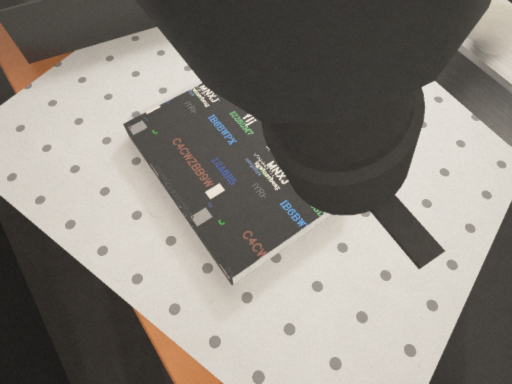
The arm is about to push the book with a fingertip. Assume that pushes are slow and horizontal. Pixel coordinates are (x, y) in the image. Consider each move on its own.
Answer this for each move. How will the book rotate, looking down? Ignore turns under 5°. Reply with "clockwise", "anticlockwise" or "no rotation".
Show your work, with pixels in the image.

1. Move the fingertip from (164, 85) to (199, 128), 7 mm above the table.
Center of mass: (231, 163)
Looking along the push, its line passes 2 mm right of the center of mass.
That leaves almost no lever to turn it.
Answer: no rotation

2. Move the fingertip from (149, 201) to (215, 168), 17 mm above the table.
Center of mass: (231, 163)
The line of the push goes through the center of mass.
That leaves almost no lever to turn it.
Answer: no rotation

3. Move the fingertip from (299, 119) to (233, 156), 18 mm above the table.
Center of mass: (231, 163)
Looking along the push, its line passes 2 mm right of the center of mass.
That leaves almost no lever to turn it.
Answer: no rotation

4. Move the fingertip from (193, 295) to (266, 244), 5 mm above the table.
Center of mass: (231, 163)
Looking along the push, its line passes 92 mm right of the center of mass.
Pushing on the right turns it counterclockwise.
Answer: anticlockwise

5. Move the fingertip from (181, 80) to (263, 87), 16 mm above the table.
Center of mass: (231, 163)
Looking along the push, its line passes 105 mm left of the center of mass.
Pushing on the left turns it clockwise.
Answer: clockwise
